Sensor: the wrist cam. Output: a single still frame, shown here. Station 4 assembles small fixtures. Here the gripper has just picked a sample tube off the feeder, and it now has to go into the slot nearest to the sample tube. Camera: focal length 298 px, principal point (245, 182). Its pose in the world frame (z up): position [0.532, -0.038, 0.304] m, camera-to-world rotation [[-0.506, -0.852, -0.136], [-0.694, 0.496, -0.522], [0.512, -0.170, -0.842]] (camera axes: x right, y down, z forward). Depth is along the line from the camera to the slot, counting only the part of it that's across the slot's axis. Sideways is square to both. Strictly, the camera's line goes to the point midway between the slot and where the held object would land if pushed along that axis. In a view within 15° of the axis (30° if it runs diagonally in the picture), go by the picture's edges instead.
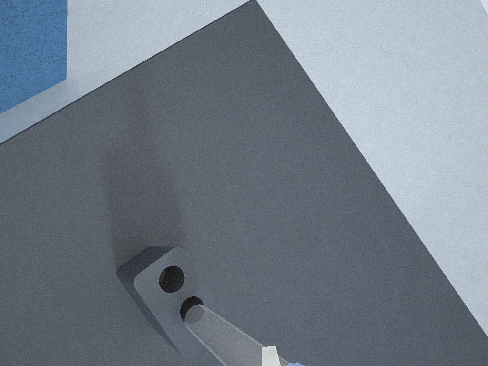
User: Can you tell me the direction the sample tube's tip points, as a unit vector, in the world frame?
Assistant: [0.02, -0.06, -1.00]

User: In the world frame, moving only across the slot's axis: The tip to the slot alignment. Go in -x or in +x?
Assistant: +x

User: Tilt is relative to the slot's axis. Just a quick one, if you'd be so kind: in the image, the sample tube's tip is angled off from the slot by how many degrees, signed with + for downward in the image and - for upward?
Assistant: -3.8°

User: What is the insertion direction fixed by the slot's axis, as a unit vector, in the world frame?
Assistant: [0.00, 0.00, -1.00]

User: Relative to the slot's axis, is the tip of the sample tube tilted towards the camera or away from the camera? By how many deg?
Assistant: 0.4° away

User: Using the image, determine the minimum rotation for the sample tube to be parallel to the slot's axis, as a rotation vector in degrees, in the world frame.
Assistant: [4, 1, 0]

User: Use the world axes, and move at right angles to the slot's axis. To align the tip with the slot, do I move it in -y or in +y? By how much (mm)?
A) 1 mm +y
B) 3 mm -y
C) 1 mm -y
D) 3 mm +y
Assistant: B
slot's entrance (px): (192, 309)
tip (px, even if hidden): (196, 317)
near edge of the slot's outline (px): (182, 304)
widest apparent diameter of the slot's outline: 28 px
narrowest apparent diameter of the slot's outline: 23 px
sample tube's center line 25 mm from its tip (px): (211, 329)
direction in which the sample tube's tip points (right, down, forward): [-0.48, 0.12, 0.87]
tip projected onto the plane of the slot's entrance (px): (190, 314)
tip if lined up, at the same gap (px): (198, 313)
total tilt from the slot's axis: 3.8°
